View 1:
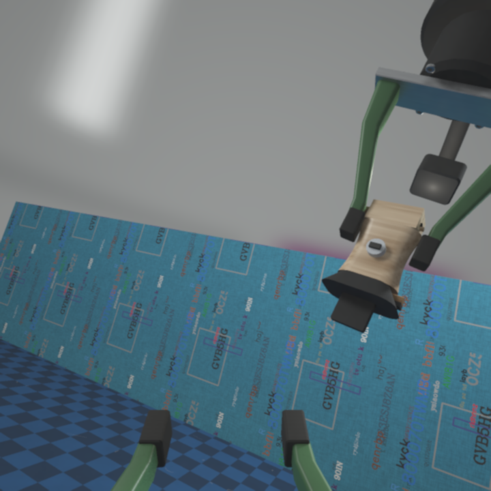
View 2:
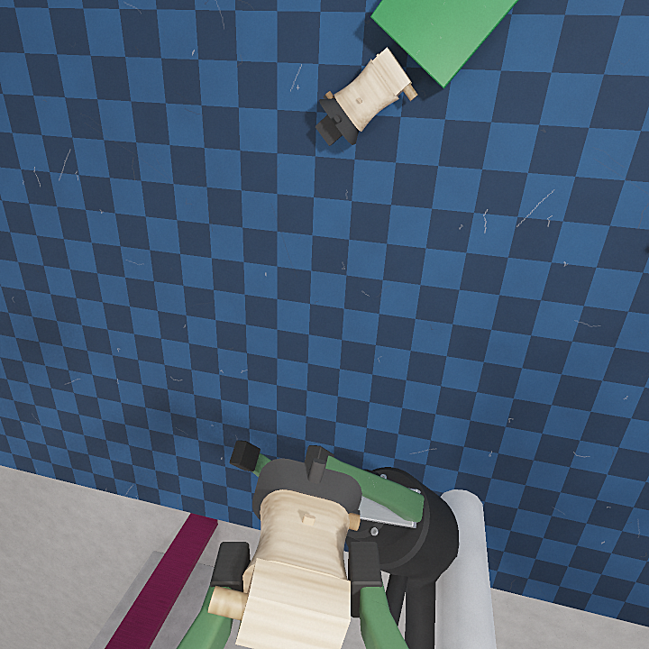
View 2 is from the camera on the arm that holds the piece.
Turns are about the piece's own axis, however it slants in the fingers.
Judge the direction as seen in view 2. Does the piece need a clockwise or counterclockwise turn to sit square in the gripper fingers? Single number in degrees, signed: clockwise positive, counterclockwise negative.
-15
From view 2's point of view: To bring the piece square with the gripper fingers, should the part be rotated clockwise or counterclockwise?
Counterclockwise
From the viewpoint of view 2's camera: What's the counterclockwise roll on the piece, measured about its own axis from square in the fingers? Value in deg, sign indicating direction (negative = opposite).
-15
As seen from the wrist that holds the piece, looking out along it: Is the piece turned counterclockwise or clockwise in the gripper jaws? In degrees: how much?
Clockwise, 15 degrees
